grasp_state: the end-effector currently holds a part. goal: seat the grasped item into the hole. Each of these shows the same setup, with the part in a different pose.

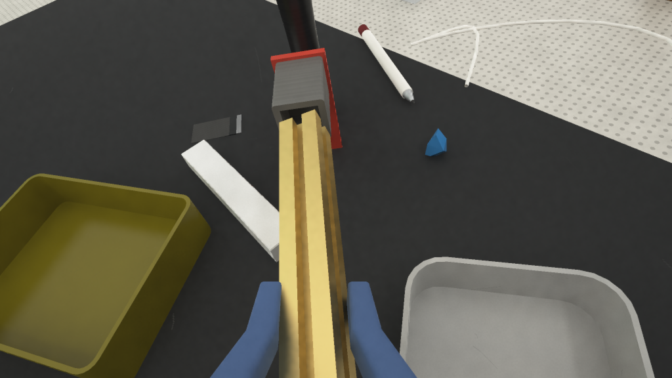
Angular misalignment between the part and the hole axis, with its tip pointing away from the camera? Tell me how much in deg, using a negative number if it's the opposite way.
-2

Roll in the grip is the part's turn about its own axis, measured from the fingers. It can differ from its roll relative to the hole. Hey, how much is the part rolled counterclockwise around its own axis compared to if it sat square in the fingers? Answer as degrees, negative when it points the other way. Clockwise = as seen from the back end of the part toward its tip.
24

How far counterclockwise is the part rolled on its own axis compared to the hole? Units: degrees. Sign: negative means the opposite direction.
13

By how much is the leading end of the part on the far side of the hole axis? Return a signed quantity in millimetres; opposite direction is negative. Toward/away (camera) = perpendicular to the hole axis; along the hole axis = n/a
-5.1

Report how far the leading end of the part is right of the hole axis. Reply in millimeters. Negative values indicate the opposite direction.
1.4

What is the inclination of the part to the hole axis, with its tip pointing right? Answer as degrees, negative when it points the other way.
-2
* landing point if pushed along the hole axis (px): [305, 115]

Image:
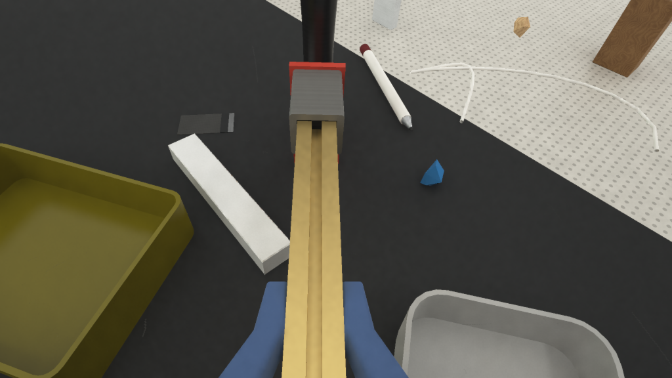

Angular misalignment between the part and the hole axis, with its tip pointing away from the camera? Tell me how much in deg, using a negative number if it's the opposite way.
0

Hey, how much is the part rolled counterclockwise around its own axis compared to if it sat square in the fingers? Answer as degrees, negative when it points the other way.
0

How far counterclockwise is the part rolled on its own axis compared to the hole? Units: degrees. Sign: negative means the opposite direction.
0

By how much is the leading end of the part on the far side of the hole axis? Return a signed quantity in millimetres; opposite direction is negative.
0.0

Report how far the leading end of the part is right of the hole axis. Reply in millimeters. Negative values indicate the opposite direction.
0.0

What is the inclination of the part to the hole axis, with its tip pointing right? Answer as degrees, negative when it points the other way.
0
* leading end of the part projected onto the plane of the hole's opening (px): [316, 135]
